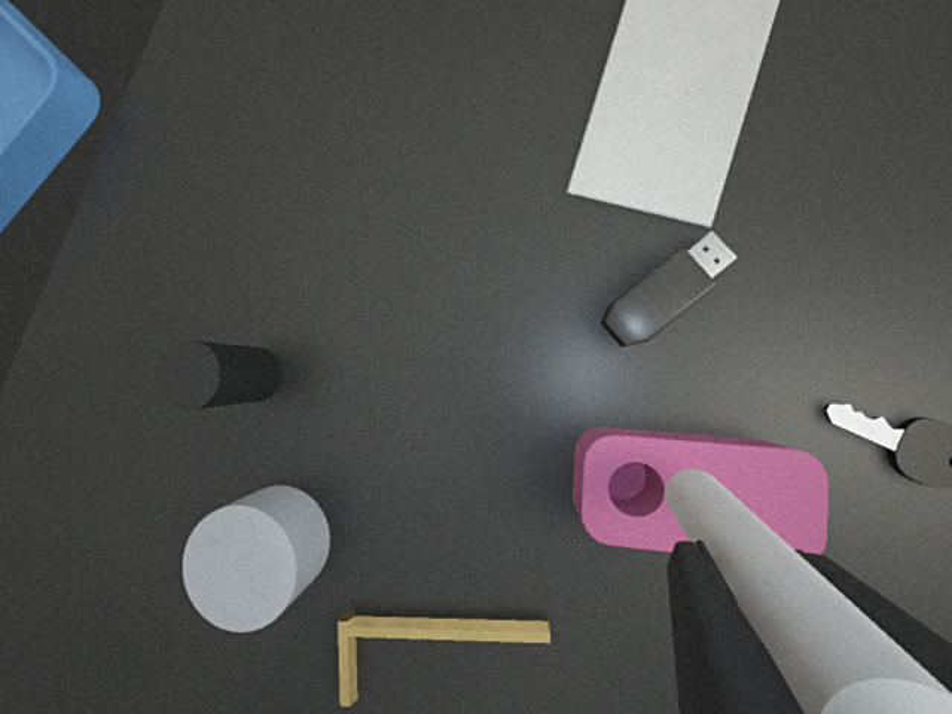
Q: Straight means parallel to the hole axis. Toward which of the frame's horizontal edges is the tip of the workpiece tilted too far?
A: Toward the top edge
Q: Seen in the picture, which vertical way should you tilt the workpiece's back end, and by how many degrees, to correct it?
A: Up, 4°
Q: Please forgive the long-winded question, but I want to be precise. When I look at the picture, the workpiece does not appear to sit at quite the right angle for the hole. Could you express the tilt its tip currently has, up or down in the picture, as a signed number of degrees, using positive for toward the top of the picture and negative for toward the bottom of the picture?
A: +4°
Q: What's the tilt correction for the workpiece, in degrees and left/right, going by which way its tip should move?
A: 9° left
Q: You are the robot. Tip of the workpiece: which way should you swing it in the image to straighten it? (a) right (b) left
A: b
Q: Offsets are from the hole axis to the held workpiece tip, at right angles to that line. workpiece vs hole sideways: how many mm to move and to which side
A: 12.5 mm, left
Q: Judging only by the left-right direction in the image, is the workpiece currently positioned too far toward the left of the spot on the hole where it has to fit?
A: No
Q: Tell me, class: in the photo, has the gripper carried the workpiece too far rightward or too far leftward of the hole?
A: It has carried it too far rightward.
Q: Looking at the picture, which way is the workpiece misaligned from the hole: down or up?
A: Up
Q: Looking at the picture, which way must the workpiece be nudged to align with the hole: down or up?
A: Down
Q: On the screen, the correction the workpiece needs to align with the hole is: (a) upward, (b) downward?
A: (b) downward
